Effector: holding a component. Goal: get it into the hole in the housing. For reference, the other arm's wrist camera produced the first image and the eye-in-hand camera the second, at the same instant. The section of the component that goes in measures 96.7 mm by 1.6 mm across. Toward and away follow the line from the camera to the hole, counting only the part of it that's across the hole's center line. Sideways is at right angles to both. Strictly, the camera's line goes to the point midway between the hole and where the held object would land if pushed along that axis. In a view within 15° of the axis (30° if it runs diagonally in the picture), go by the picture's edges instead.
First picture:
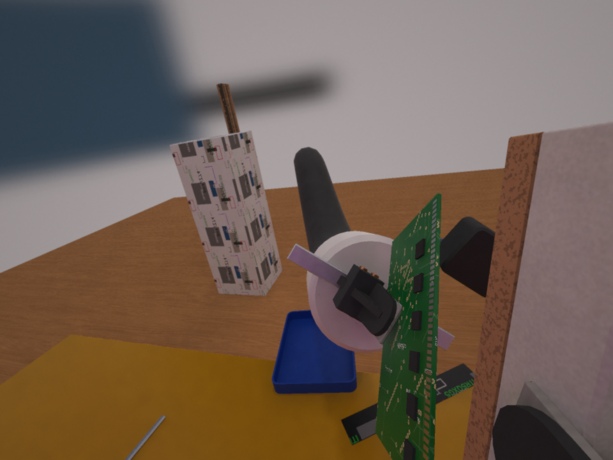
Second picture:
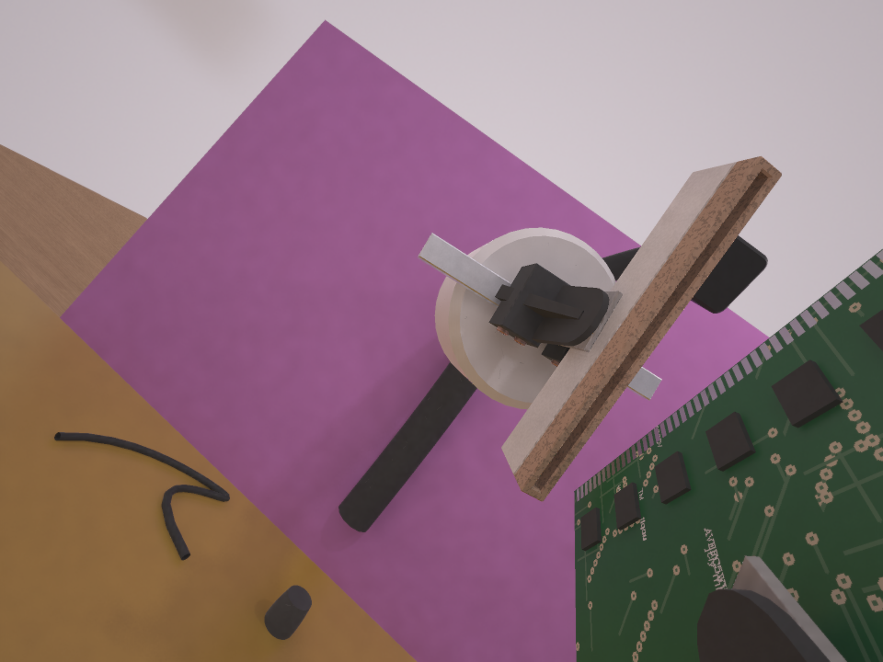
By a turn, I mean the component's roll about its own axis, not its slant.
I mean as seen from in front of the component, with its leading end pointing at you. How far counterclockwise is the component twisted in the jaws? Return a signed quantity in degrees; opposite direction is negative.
+17
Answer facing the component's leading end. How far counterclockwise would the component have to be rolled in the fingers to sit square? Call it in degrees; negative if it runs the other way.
-17
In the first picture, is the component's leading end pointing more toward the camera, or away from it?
Toward
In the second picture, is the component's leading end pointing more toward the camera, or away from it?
Away
